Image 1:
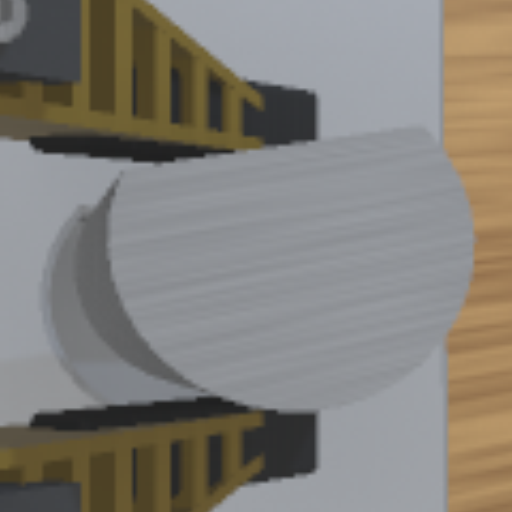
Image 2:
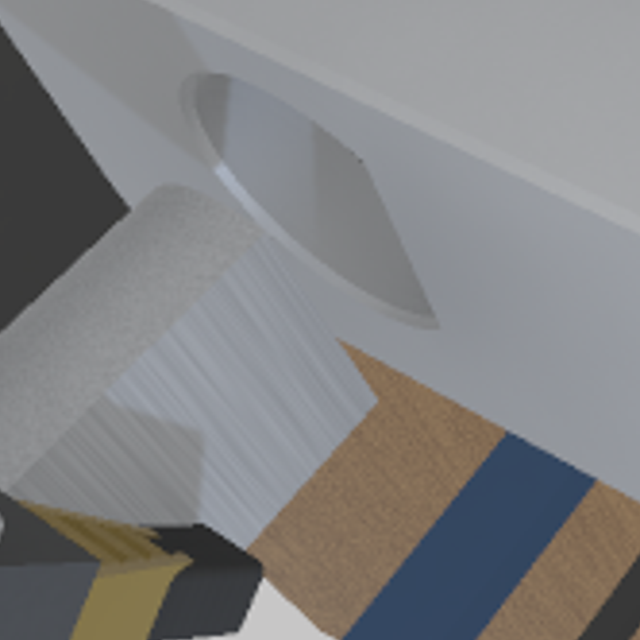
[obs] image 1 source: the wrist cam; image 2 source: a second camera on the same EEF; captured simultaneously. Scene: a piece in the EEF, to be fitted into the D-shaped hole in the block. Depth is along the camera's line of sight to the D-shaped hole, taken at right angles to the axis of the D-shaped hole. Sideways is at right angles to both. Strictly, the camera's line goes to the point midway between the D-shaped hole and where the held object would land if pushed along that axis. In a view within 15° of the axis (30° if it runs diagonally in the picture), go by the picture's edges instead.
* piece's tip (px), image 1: (212, 268)
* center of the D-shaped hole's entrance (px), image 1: (200, 296)
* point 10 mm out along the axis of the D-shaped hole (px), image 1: (214, 294)
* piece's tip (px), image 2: (269, 299)
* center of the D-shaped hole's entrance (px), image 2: (321, 209)
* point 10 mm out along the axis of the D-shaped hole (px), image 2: (256, 279)
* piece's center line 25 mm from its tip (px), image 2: (85, 489)
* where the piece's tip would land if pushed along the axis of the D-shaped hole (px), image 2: (343, 218)
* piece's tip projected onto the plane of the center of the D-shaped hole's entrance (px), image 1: (196, 272)
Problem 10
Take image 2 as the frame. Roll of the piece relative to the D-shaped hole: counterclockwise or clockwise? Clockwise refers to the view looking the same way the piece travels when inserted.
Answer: counterclockwise
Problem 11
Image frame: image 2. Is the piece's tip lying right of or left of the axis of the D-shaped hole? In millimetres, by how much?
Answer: right, 2 mm
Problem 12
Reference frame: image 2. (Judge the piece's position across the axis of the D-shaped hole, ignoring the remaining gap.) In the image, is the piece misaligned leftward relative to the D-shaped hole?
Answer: No
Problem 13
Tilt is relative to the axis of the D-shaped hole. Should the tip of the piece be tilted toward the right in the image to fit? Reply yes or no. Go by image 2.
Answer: no
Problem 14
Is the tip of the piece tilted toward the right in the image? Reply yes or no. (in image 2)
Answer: yes
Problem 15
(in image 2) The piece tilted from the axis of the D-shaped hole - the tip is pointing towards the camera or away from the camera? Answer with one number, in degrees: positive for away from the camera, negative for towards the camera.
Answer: 2
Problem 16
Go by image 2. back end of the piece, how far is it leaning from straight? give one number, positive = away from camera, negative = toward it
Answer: -2°
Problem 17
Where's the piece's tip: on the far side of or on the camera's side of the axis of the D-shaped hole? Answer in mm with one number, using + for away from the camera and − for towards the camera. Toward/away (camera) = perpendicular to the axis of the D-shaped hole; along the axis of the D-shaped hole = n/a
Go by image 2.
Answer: -2
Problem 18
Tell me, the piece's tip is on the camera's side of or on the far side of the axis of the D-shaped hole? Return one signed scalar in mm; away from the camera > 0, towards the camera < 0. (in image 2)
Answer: -2
